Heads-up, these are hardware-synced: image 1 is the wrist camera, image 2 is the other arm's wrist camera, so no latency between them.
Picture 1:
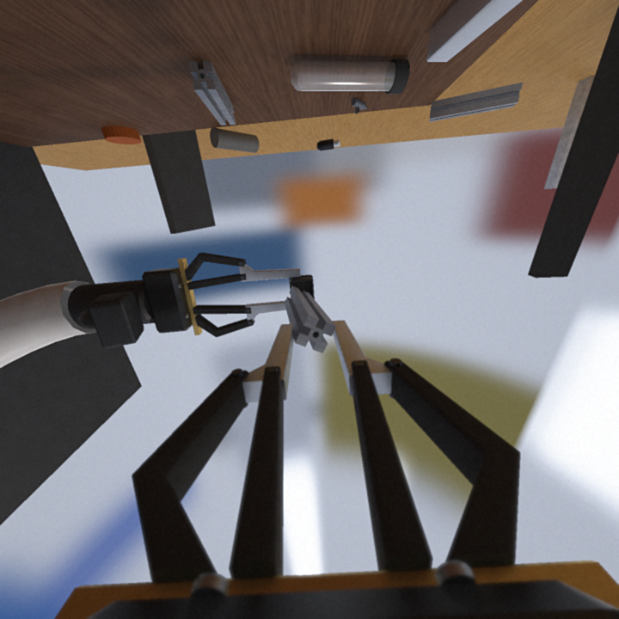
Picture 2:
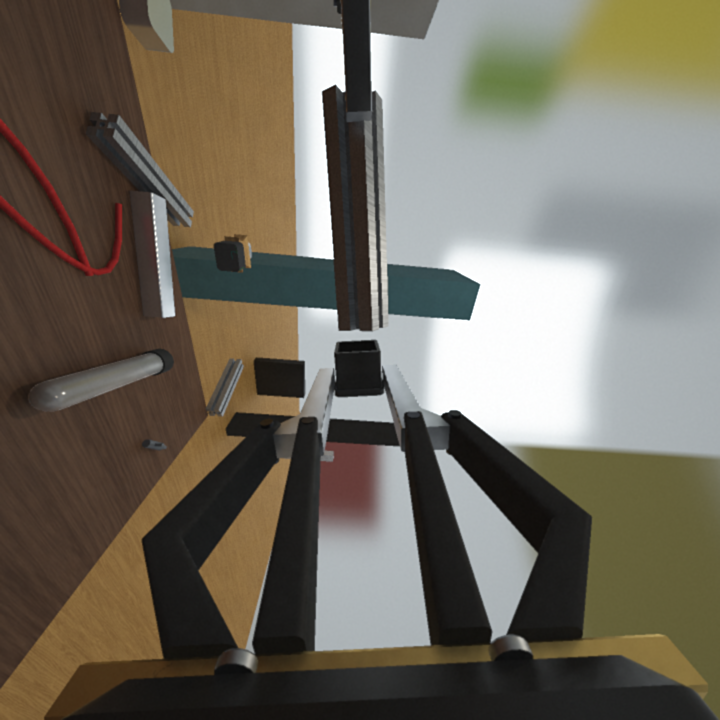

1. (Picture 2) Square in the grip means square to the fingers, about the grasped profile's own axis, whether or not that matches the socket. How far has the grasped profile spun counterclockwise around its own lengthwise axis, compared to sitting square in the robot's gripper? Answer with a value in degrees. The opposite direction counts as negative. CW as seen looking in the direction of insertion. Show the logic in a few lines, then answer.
Across its tip, its midline runs from x=348, y=328 to x=381, y=328
Square in the fingers, that would run from x=345, y=329 to x=382, y=327
So it's rolled about 30° clockwise
Answer: -30
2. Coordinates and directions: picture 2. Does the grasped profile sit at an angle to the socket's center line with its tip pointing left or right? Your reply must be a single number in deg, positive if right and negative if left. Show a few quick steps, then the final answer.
Tip at x=364, y=328
50 mm back along its center line: x=359, y=227
If it were straight, that would be at x=359, y=225
The difference has a component of 0.5 px left
At about 2.06 px/mm, that's 0.5 / 2.06 = 0.2 mm
Its back end leans asin(0.2 / 50) = 0° that way
Answer: 0
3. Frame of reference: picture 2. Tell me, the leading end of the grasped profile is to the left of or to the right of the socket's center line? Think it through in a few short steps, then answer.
Tip at x=364, y=328, socket at x=357, y=345
Gap along the axis ≈ 11.5 mm
Pushed straight in, it lands at x=364, y=349
Its miss has a component of 7.8 px right
Scale that way ≈ 1.77 px/mm
Offset = 7.8 / 1.77 = 4.4 mm
Answer: Right
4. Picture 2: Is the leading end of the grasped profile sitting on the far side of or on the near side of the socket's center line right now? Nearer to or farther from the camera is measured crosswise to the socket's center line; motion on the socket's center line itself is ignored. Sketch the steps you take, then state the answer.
Picture 2: tip at x=364, y=328, socket at x=357, y=345
Picture 1: tip at x=296, y=298, socket at x=302, y=291
Let g be the gap along the axis, d the offset away from picture 2's camera, and s the offset to the right in picture 2
s ≈ 4.4 mm
In picture 2 it looks 9.2 mm out along the axis: 0.96 g + 0.28 d = 9.2
In picture 1 it looks -7.5 mm across the axis (right is positive): 0.99 d - 0.14 s = -7.5
Solving: g = 11.6 mm, d = -7.0 mm
Answer: Near side
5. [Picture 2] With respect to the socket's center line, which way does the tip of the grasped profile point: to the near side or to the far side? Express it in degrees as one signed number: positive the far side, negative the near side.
-6
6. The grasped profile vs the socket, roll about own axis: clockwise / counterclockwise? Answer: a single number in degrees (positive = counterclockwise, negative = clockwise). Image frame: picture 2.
-30
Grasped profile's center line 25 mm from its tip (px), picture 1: x=299, y=303
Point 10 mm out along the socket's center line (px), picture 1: x=303, y=293
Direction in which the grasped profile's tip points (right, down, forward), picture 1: [-0.16, -0.27, 0.95]
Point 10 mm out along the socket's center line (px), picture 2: x=356, y=328
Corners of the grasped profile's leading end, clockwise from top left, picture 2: x=338, y=330, x=356, y=326, x=388, y=326, x=372, y=331
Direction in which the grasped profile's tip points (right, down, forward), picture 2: [0.05, 0.97, 0.24]
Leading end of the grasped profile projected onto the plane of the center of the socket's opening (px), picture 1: x=296, y=295
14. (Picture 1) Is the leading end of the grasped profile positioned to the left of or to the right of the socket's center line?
Left
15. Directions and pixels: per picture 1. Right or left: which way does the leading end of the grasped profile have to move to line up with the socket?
Right
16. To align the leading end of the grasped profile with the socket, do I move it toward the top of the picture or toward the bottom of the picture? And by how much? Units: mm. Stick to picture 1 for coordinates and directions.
4.8 mm up
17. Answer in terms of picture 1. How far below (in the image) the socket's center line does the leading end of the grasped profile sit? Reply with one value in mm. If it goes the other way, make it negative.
+4.8
